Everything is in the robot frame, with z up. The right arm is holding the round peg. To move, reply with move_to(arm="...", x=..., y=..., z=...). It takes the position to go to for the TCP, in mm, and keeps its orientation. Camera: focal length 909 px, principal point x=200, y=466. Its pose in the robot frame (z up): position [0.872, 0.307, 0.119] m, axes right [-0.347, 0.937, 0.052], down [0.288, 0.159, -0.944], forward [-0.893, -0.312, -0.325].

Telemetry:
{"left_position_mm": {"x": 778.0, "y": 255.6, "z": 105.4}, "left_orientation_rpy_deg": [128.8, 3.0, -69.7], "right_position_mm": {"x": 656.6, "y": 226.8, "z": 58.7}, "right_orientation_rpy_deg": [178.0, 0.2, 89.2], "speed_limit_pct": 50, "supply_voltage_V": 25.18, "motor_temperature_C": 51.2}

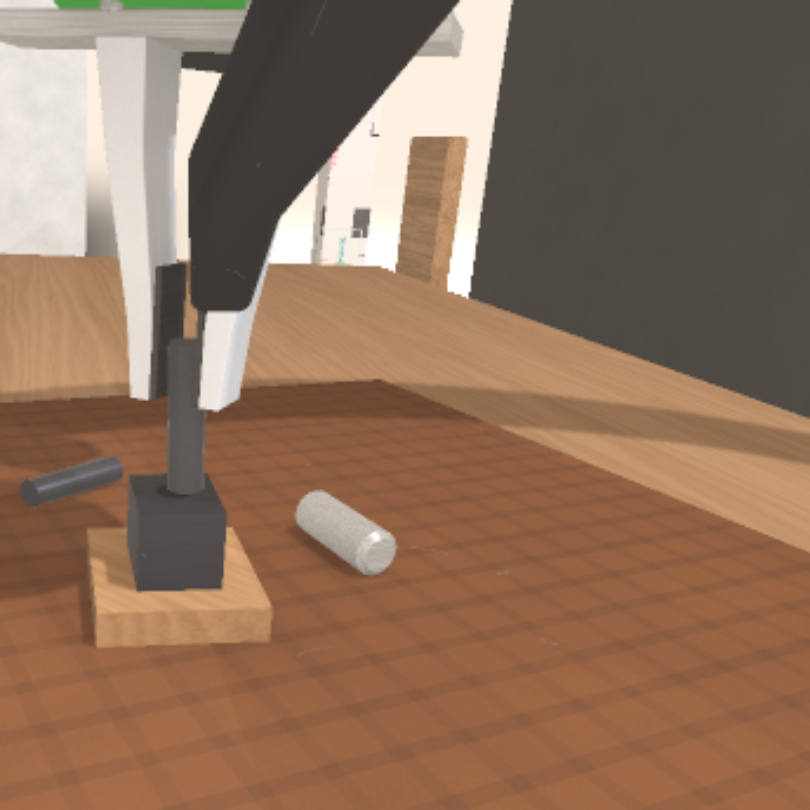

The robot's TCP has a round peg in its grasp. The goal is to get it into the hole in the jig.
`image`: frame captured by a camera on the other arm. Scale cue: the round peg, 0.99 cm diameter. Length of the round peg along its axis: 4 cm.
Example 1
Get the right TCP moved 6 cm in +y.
move_to(arm="right", x=656.6, y=286.8, z=58.7)
